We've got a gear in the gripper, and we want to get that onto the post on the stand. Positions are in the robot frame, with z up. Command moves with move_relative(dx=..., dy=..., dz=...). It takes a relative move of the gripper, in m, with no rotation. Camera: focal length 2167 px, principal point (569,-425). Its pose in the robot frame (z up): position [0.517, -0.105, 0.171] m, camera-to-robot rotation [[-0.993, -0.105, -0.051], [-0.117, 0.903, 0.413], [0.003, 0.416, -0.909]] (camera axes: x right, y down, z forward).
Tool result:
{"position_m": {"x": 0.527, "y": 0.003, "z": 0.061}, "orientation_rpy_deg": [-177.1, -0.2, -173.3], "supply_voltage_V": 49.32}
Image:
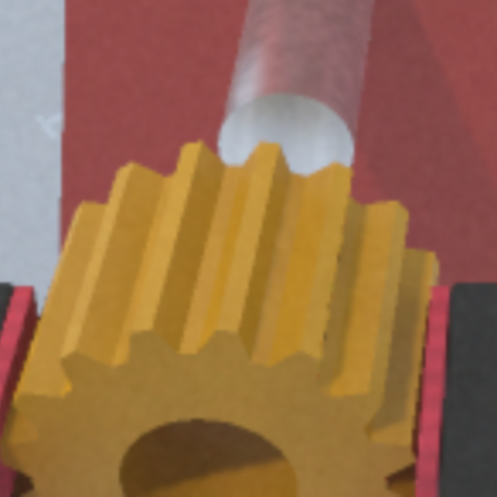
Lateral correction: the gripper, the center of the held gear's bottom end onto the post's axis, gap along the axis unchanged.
move_relative(dx=-0.001, dy=0.002, dz=0.000)

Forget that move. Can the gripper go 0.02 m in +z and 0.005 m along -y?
move_relative(dx=0.000, dy=-0.005, dz=0.020)
